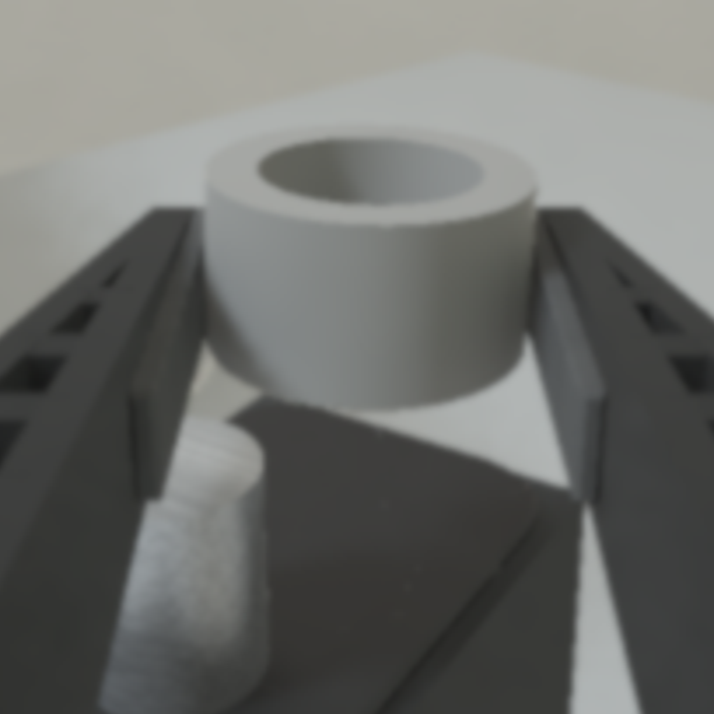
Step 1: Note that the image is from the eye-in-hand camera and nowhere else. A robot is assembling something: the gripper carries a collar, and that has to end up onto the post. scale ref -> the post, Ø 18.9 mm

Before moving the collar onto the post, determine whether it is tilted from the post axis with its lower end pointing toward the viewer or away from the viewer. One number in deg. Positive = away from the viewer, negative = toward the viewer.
-1
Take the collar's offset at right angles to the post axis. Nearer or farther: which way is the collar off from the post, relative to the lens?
Farther
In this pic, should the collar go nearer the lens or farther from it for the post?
Nearer
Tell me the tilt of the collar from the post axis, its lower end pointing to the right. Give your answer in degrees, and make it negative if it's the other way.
-2
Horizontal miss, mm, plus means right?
19.7 mm
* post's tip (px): [164, 465]
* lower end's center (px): [366, 337]
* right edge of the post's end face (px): [262, 460]
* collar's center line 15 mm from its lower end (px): [370, 189]
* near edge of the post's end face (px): [158, 521]
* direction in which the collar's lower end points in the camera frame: [-0.03, 0.95, 0.31]
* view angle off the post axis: 59°
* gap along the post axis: 11.9 mm
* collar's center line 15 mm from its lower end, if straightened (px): [366, 190]
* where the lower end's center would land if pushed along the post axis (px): [366, 446]
